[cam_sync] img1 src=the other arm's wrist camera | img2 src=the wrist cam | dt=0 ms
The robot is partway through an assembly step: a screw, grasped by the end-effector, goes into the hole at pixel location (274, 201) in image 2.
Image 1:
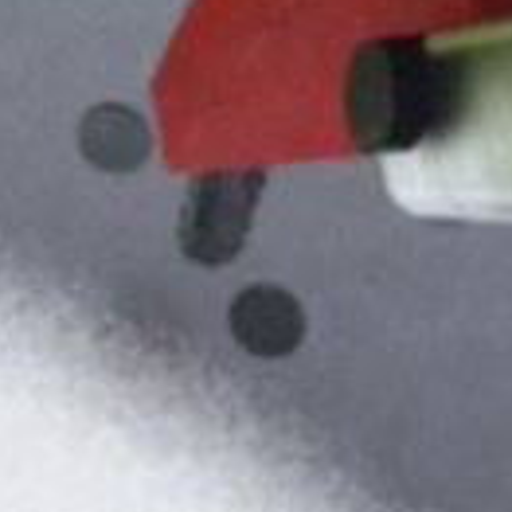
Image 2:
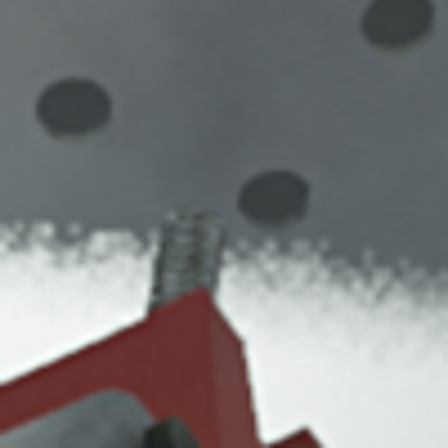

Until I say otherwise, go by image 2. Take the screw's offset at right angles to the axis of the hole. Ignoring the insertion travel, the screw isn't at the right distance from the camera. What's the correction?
Move it farther from the camera.
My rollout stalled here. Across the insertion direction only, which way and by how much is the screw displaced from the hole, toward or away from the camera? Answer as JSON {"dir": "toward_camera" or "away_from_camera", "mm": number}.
{"dir": "toward_camera", "mm": 3.0}
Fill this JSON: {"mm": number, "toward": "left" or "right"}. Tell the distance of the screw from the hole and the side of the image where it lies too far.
{"mm": 7.8, "toward": "left"}
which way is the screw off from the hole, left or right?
left
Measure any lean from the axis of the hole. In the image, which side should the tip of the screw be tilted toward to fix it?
Left
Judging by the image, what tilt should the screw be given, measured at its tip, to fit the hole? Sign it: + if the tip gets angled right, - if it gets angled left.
-8.7°
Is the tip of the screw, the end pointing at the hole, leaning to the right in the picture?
Yes
